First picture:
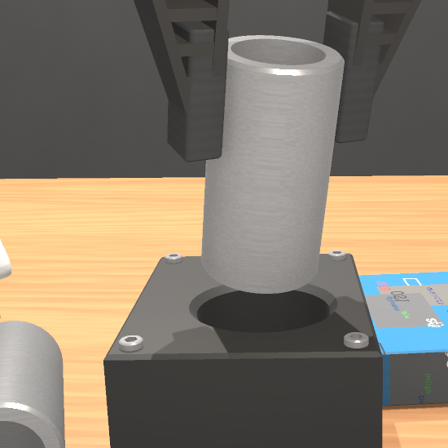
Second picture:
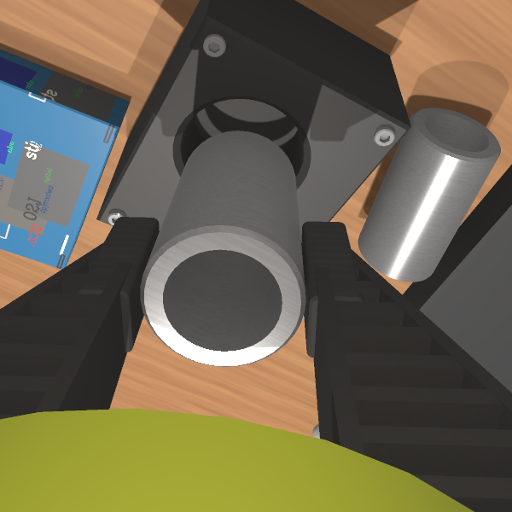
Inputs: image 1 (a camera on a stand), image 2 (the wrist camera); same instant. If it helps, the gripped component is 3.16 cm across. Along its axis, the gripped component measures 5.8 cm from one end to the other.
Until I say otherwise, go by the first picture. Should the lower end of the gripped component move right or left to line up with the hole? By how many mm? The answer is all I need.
1 mm right
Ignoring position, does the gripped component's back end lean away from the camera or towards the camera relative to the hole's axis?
towards
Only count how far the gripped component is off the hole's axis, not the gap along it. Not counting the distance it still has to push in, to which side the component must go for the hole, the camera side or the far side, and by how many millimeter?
To the camera side, 1 mm.
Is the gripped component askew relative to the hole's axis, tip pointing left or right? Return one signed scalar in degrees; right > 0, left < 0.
-6.1
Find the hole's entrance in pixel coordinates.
[263, 303]
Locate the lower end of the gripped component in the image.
[259, 260]
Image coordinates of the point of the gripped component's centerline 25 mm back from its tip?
[267, 176]
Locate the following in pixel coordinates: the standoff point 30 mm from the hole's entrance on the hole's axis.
[259, 195]
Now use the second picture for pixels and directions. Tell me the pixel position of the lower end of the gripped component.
[239, 185]
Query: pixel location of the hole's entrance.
[241, 157]
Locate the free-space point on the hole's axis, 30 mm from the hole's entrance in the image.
[234, 225]
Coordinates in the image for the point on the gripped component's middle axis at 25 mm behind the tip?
[233, 225]
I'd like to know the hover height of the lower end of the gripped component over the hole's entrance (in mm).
12
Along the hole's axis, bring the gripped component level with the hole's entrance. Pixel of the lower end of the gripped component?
[241, 160]
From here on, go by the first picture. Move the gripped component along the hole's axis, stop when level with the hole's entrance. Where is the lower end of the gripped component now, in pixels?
[260, 301]
